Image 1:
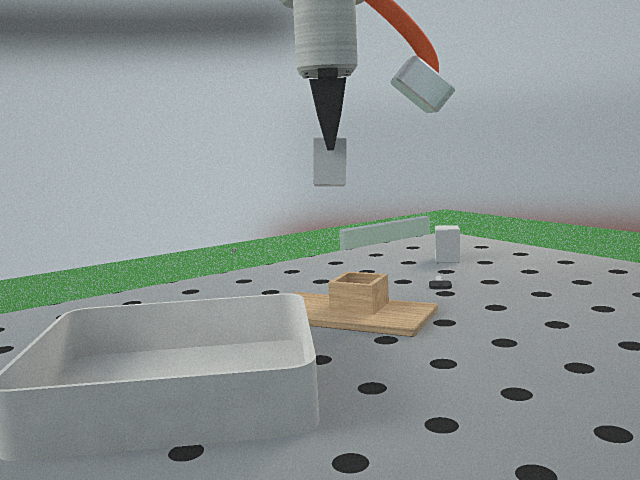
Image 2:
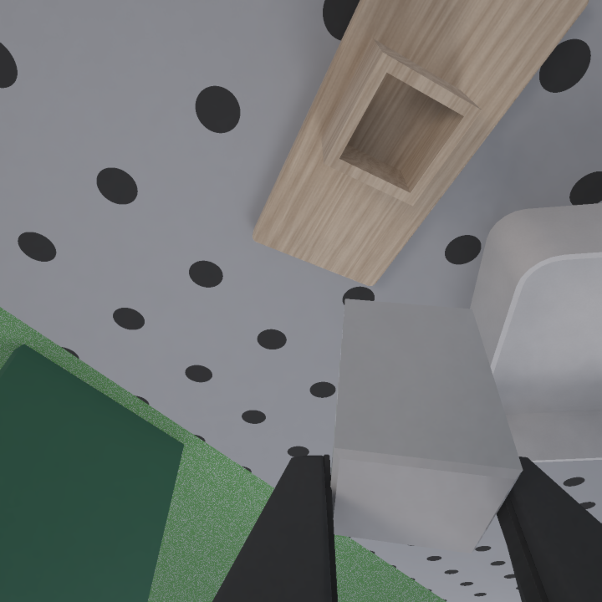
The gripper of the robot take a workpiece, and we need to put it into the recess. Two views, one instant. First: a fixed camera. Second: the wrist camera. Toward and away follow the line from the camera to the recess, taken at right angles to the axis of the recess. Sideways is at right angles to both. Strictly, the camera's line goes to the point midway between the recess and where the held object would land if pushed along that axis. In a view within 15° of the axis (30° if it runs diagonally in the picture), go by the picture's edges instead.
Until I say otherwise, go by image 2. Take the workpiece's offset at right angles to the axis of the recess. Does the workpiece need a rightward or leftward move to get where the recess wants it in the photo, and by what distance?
Rightward, 17 mm
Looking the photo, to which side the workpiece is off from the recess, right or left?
Left
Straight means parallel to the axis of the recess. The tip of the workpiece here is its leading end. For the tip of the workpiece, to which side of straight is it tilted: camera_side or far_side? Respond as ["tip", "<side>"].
["tip", "far_side"]
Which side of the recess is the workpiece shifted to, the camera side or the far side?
The far side, 13 mm.
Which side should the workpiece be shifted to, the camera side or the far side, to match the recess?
The camera side, 13 mm.
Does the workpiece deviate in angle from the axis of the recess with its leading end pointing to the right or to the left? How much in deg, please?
5° right
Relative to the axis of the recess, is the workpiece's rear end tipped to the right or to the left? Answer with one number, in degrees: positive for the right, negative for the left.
-5
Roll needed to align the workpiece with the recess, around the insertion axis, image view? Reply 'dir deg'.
cw 26
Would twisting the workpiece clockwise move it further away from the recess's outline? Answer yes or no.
No
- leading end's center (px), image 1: (329, 185)
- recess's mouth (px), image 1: (358, 278)
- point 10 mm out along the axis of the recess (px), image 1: (358, 265)
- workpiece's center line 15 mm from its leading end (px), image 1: (329, 166)
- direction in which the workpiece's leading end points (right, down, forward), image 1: [-0.01, 1.00, 0.06]
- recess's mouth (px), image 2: (399, 138)
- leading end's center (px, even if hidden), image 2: (398, 346)
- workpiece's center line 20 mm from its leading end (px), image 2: (404, 421)
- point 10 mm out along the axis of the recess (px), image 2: (405, 150)
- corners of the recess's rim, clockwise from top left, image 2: (386, 72), (464, 116), (410, 192), (339, 158)
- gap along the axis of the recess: 73 mm
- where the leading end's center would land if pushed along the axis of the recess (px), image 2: (362, 193)
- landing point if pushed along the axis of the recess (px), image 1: (333, 276)
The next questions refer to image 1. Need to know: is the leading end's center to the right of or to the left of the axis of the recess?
left
